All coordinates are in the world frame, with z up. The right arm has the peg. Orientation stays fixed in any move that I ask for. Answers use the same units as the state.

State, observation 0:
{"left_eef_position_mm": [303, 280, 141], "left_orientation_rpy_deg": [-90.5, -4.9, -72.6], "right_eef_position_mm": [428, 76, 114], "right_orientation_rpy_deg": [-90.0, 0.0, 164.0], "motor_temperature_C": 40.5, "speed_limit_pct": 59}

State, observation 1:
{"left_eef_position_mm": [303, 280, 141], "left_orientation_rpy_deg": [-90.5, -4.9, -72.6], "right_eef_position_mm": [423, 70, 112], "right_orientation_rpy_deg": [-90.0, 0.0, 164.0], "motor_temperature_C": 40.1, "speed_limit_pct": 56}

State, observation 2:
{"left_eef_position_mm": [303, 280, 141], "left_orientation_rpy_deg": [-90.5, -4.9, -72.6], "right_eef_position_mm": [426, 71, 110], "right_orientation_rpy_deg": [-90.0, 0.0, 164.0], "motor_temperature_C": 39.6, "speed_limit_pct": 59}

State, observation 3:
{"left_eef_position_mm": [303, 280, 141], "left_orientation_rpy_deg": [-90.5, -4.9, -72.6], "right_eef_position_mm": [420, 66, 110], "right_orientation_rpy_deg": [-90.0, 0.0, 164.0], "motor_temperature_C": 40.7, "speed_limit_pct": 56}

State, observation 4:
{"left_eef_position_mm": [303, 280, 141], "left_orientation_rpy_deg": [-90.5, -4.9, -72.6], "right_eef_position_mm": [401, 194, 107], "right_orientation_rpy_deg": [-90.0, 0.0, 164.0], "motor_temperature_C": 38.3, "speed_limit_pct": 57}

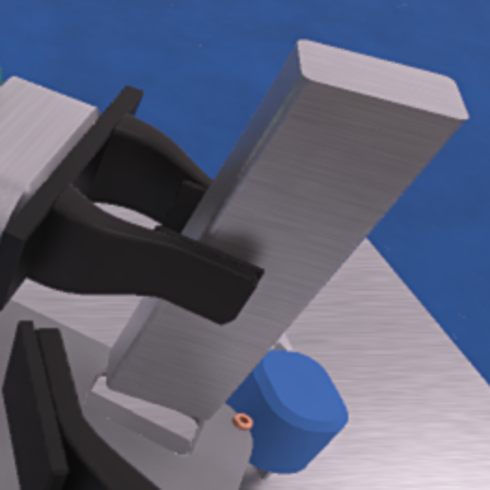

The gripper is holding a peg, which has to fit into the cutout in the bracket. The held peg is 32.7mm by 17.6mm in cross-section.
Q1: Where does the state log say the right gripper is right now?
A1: [401, 194, 107]
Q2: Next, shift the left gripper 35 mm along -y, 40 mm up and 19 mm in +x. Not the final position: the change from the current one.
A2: [19, -35, 40]
